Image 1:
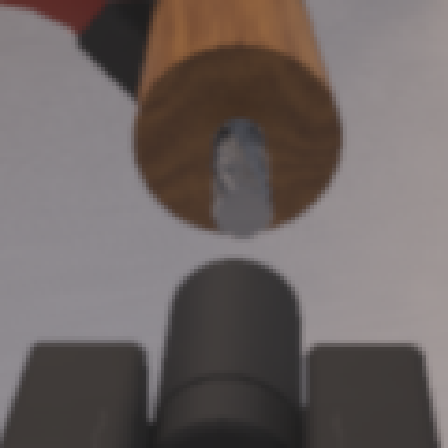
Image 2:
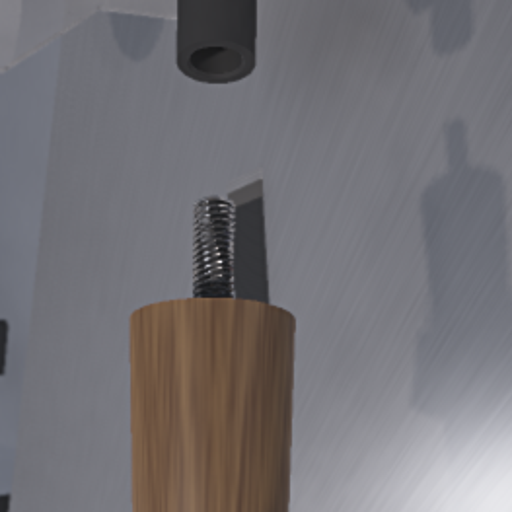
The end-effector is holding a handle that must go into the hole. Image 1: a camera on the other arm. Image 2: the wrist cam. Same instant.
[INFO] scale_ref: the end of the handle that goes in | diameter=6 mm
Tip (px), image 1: [242, 215]
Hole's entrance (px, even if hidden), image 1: [235, 317]
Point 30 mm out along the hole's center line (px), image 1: [245, 173]
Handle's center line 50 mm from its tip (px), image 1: [232, 36]
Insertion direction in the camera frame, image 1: [-0.02, 0.34, -0.94]
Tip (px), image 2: [213, 204]
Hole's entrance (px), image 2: [216, 63]
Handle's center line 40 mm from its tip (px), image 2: [211, 484]
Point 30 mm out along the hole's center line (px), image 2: [212, 274]
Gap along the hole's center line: 20 mm
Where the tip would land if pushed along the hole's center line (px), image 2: [216, 63]
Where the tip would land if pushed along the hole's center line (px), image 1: [235, 317]

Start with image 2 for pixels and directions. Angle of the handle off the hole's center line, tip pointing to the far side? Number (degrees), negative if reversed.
4.0

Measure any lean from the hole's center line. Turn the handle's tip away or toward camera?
toward

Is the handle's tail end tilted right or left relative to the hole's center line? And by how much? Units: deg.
Right, 0.3°
